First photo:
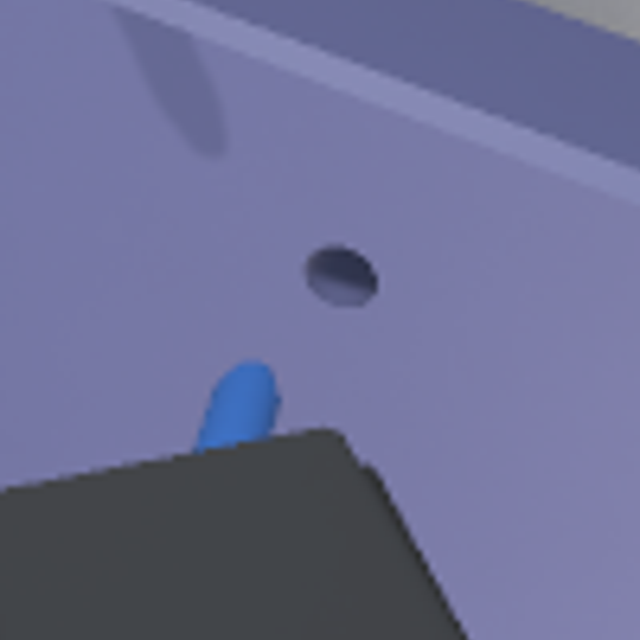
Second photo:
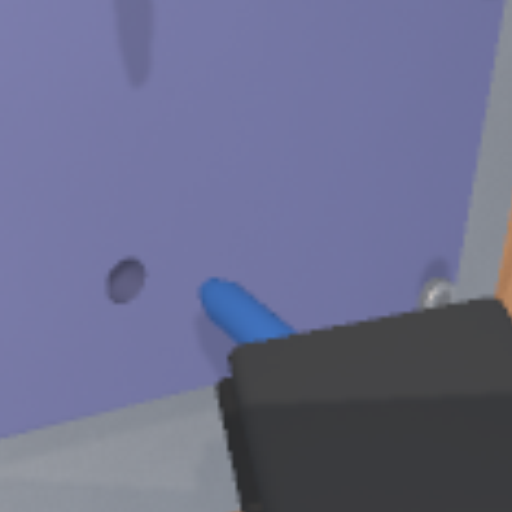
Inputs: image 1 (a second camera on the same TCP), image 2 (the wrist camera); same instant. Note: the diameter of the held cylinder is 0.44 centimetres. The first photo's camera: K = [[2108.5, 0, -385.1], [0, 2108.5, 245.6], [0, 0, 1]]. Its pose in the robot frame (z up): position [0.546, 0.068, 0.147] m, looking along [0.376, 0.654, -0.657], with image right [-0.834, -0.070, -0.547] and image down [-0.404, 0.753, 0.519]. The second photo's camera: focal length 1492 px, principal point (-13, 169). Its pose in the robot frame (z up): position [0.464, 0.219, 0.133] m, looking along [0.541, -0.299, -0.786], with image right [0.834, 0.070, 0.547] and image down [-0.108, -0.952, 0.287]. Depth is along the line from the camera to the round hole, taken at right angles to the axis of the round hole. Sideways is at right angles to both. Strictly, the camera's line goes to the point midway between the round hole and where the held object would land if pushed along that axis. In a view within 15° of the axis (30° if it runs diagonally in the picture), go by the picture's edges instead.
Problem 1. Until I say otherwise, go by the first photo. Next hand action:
Swing the held cylinder's tail end 8° left and 7° away from the camera, pivoting on its tip. Move the held cylinder 1.5 mm right and 2.9 mm toward the camera. Then slide it straight in.
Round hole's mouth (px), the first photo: (340, 277)
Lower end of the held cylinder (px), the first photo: (253, 377)
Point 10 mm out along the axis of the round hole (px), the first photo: (293, 356)
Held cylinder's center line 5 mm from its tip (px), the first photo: (240, 418)
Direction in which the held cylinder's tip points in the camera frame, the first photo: [0.41, -0.50, 0.76]
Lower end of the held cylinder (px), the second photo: (210, 290)
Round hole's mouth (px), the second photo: (126, 281)
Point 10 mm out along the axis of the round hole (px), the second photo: (189, 316)
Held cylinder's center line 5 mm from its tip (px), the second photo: (238, 314)
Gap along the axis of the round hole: 10.6 mm
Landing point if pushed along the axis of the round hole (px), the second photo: (142, 254)
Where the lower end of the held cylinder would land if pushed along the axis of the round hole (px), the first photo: (304, 294)
